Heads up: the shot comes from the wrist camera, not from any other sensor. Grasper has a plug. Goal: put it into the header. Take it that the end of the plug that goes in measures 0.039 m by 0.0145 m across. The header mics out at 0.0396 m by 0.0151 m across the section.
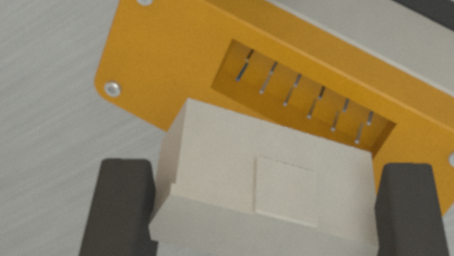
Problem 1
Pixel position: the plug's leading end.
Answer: (267, 145)
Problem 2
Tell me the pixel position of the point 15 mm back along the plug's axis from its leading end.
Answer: (265, 215)
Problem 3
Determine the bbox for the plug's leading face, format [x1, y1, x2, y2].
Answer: [162, 96, 370, 188]
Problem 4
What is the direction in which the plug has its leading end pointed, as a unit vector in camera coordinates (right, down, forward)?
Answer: [0.00, -0.65, 0.76]
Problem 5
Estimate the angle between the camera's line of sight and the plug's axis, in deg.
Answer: 54
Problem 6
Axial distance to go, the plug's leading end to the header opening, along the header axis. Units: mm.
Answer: 16.1 mm
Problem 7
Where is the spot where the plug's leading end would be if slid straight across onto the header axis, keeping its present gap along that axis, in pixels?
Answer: (280, 152)
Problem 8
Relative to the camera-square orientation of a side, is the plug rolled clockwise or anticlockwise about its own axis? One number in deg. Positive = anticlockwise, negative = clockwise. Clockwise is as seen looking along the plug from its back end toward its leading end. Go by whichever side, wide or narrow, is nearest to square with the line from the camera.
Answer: -24
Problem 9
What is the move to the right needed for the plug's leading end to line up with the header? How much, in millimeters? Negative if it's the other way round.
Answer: 3.0
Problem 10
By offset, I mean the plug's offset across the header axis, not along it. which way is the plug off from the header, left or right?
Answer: left
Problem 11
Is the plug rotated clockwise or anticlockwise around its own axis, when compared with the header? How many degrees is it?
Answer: 5° clockwise
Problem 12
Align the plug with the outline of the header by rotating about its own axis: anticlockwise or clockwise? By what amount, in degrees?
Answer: 5° anticlockwise
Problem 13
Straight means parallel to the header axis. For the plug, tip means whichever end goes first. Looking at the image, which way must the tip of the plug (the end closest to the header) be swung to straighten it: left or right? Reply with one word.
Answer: right
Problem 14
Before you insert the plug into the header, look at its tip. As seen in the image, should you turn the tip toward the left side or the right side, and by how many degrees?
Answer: The right side, 19 degrees
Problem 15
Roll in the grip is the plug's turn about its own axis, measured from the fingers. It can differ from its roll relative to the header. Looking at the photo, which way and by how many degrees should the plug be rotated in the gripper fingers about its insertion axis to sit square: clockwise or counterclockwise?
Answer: counterclockwise, 24°
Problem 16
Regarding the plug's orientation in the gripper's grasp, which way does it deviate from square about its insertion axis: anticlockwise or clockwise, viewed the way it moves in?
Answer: Clockwise
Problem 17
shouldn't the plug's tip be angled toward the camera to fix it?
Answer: no
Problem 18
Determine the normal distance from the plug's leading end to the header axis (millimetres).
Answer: 3.0
